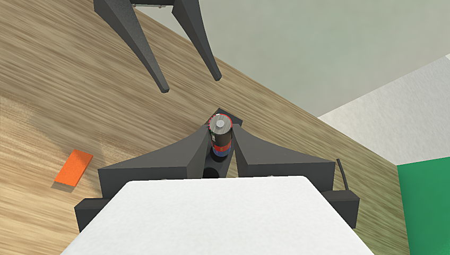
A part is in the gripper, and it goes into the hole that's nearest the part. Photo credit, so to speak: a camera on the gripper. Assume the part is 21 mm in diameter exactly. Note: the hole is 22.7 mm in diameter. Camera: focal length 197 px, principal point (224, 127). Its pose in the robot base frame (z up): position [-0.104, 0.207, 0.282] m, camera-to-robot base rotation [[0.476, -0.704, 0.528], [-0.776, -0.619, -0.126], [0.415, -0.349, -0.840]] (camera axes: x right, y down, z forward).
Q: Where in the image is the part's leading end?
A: (221, 148)
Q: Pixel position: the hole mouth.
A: (219, 152)
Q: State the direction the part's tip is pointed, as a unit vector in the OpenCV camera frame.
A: [0.00, 0.40, 0.92]
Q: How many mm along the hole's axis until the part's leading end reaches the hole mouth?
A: Unclear from this far: probably 0 to 16 mm. A closer look would settle it.
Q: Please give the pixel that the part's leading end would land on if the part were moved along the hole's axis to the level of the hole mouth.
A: (218, 150)
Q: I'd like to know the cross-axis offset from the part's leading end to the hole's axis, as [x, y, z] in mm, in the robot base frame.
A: [-2.9, -2.0, 0.0]
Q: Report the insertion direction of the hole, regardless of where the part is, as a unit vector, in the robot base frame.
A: [0.00, 0.00, -1.00]
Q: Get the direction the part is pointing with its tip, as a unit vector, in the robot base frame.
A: [0.21, -0.36, -0.91]
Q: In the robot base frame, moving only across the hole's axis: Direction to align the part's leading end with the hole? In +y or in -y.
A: -y
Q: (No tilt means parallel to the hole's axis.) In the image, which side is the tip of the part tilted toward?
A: Right
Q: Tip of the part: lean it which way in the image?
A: Left
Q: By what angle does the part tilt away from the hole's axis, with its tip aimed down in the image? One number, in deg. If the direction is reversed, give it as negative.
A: 1
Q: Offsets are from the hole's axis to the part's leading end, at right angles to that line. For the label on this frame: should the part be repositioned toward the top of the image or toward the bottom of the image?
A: Bottom
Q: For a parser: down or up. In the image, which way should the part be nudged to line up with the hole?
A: down
